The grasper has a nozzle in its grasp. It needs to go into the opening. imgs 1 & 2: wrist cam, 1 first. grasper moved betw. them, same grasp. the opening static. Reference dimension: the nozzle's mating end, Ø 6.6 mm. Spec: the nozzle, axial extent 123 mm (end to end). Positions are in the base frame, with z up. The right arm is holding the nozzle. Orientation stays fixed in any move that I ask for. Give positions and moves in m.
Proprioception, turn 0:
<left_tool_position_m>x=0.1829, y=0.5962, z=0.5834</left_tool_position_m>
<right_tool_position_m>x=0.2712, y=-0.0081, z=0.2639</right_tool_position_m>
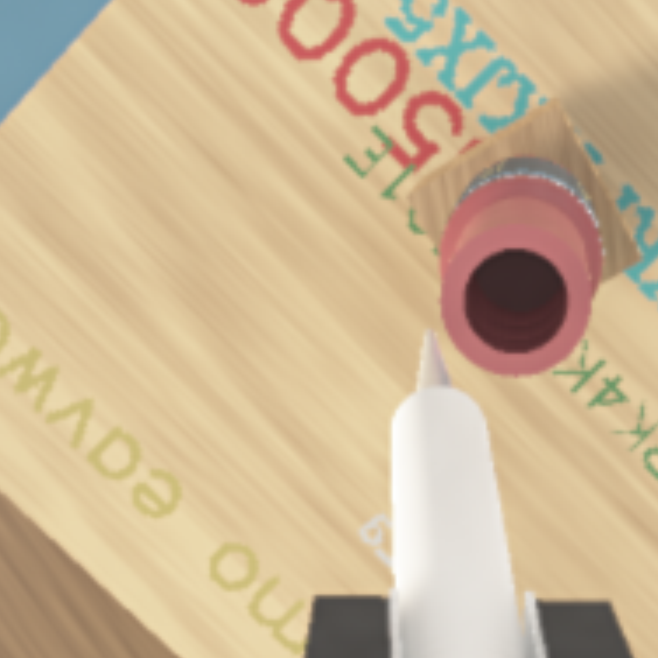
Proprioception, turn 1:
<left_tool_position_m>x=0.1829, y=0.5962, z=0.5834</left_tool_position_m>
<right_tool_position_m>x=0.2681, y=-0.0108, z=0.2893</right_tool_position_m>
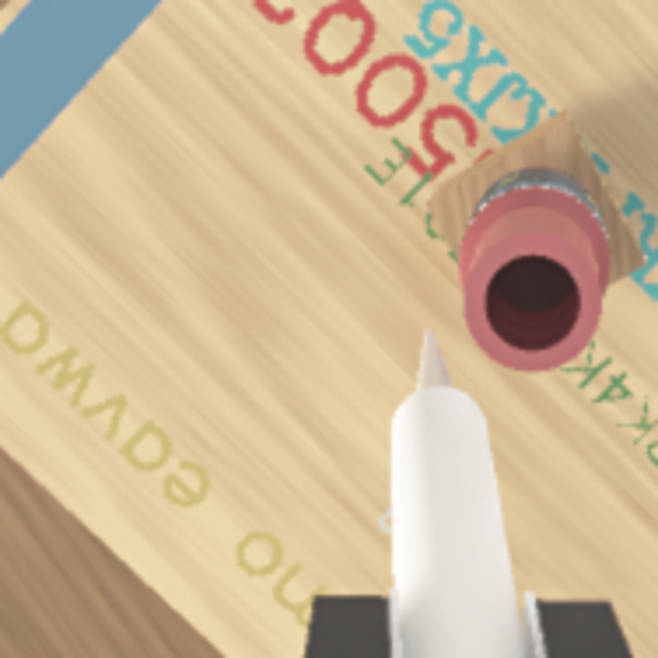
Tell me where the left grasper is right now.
x=0.1829, y=0.5962, z=0.5834
